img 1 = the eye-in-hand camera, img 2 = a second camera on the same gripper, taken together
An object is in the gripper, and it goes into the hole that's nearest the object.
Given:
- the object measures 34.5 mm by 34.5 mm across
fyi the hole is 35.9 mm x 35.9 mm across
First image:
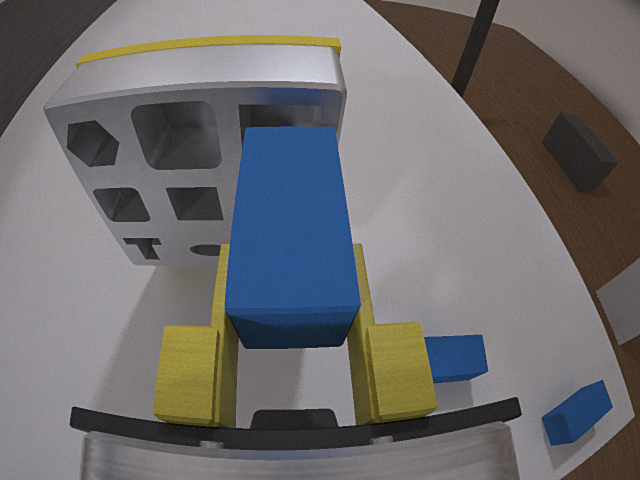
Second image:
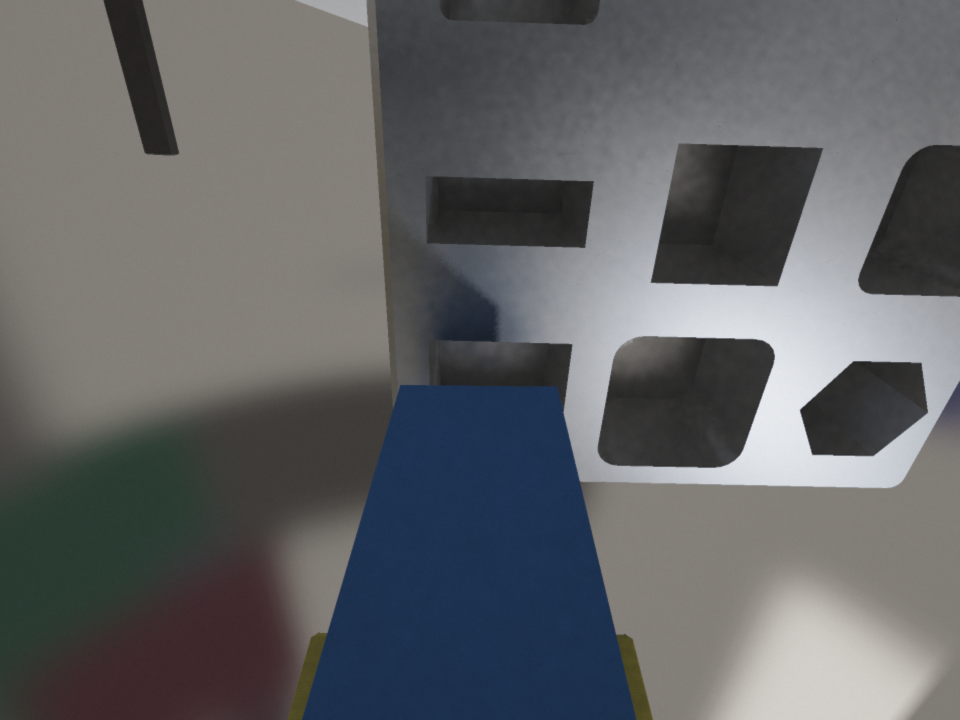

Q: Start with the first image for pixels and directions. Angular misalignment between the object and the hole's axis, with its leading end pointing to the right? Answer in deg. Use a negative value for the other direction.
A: -1

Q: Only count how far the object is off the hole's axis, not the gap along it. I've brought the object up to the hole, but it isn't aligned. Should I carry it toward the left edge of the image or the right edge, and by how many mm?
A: The left edge, 5.0 mm

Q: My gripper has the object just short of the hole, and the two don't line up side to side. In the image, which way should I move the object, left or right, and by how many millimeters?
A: Left, 5.0 mm

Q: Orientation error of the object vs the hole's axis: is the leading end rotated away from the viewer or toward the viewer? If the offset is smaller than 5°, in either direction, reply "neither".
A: neither

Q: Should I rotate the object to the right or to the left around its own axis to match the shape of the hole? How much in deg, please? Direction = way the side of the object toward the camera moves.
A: Right, 1°

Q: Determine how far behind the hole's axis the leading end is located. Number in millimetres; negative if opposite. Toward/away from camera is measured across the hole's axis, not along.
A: -1.6

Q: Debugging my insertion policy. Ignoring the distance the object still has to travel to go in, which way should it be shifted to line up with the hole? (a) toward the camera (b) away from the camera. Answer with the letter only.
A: b
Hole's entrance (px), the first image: [279, 137]
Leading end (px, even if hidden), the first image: [290, 157]
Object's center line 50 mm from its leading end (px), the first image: [291, 259]
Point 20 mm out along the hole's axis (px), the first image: [277, 166]
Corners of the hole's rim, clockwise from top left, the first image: [238, 104], [322, 106], [315, 165], [243, 164]
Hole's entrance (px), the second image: [497, 402]
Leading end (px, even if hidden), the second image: [478, 444]
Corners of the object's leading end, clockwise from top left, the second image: [406, 386], [550, 388], [541, 495], [415, 494]
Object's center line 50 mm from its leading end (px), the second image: [473, 656]
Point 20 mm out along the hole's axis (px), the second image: [500, 450]
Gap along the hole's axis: 16.2 mm
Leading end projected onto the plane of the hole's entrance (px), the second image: [478, 407]
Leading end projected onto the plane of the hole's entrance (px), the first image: [290, 134]

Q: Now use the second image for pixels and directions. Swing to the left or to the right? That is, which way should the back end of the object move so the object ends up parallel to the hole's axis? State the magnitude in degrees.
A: Right, 1°

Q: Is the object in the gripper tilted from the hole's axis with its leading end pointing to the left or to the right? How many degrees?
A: Right, 1°

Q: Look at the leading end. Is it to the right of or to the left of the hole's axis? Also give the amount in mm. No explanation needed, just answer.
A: Left, 5.1 mm

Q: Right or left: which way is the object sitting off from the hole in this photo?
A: left
